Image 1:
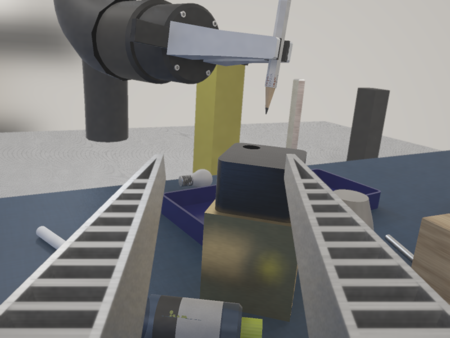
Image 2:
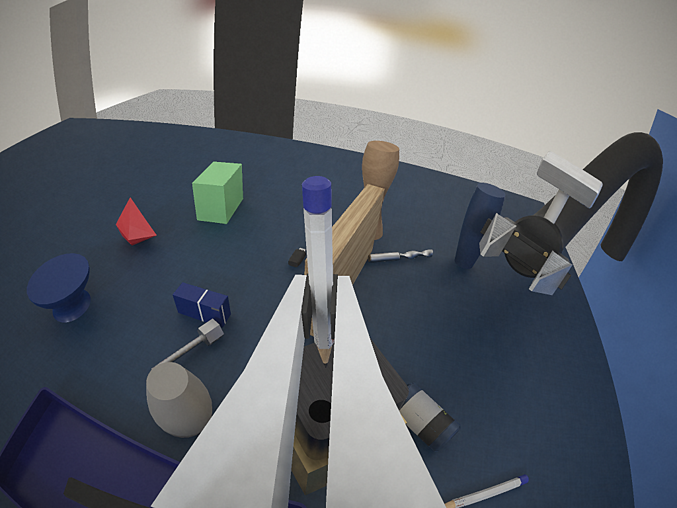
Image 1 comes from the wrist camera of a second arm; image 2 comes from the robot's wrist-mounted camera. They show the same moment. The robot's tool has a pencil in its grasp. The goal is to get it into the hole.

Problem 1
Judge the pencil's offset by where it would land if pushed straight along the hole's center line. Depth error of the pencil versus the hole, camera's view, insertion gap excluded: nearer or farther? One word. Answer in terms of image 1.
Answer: nearer
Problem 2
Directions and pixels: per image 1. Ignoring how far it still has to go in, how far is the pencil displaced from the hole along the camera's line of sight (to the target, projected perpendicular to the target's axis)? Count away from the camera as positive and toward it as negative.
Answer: -6.1 mm
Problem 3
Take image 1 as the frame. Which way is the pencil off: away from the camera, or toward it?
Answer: toward
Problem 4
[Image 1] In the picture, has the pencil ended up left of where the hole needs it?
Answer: No
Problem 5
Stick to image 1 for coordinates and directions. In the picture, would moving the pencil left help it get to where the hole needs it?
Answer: Yes
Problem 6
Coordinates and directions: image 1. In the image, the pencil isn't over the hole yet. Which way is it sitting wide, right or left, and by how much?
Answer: Right, 8.2 mm
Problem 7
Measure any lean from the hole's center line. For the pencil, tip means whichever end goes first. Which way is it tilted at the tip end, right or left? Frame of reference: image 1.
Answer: left
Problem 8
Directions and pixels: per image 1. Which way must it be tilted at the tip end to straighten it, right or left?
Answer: right
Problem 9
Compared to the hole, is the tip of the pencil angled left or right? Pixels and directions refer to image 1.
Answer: Left.
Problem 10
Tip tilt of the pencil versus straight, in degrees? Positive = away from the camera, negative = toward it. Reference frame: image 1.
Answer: -5°
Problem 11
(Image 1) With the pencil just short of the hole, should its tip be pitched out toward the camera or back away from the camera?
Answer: Back away from the camera
